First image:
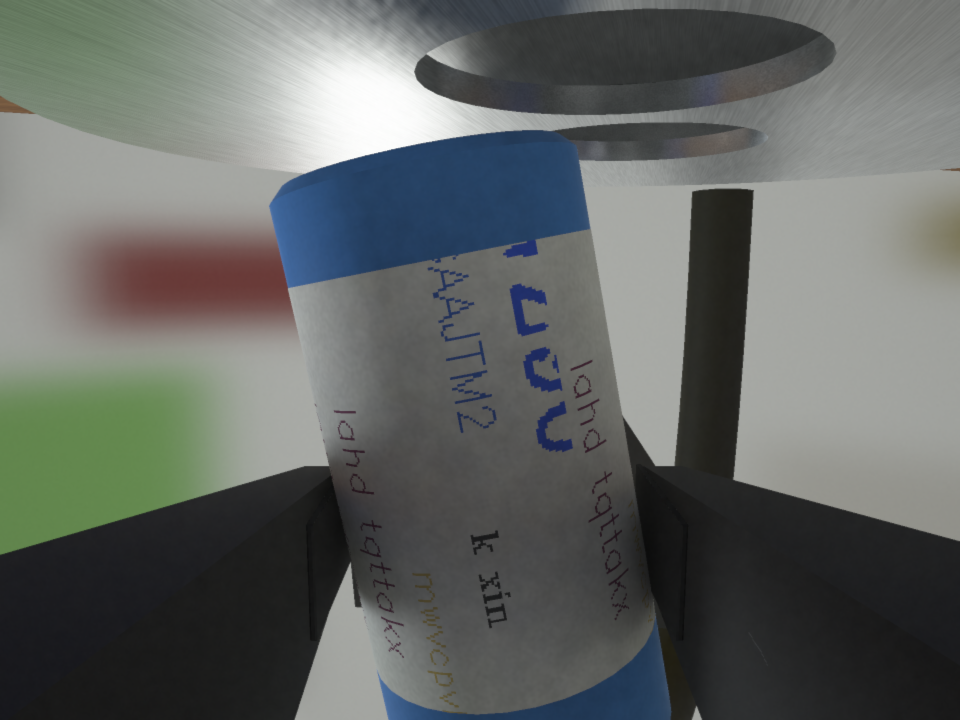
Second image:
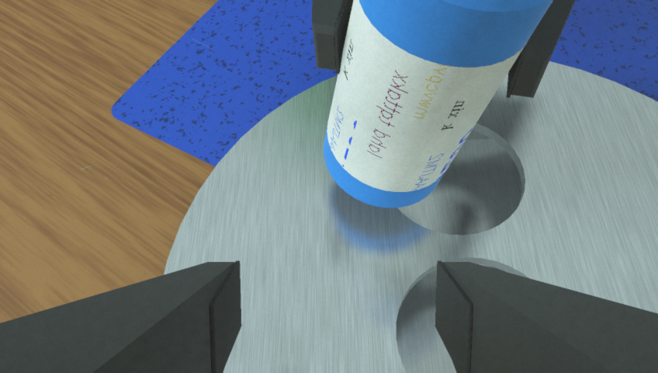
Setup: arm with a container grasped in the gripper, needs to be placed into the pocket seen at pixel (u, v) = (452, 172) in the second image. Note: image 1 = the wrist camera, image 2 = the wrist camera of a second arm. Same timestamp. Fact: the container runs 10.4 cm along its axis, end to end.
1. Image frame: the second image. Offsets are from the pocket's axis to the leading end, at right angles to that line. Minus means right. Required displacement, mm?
-27.1 mm
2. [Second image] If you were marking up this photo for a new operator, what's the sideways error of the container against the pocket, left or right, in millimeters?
Left, 27.1 mm
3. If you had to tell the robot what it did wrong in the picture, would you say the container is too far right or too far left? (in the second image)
I'd say it's too far left.
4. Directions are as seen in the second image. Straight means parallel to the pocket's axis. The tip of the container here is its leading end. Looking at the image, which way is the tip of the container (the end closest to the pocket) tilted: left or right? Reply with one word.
left
